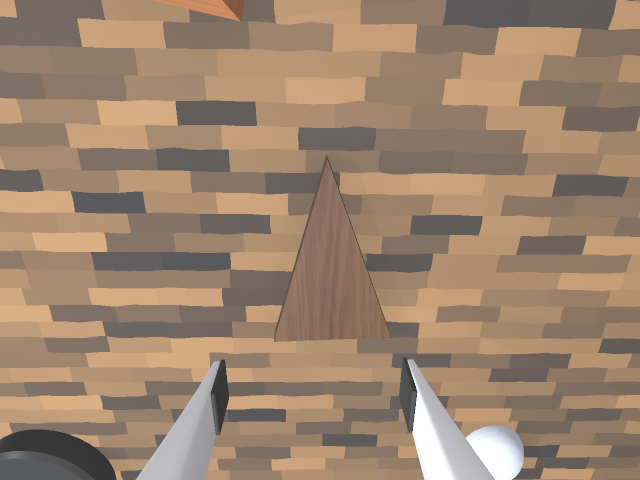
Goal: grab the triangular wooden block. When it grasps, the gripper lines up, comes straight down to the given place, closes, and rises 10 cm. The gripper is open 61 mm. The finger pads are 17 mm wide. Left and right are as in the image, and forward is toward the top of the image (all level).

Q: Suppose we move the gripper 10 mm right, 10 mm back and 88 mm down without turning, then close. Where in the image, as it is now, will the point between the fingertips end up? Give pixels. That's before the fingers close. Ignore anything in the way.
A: (331, 281)

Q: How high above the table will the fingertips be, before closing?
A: 8 mm

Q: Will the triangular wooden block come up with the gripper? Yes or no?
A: Yes

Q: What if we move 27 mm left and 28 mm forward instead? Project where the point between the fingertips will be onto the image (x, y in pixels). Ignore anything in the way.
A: (231, 310)

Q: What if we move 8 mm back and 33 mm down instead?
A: (314, 338)
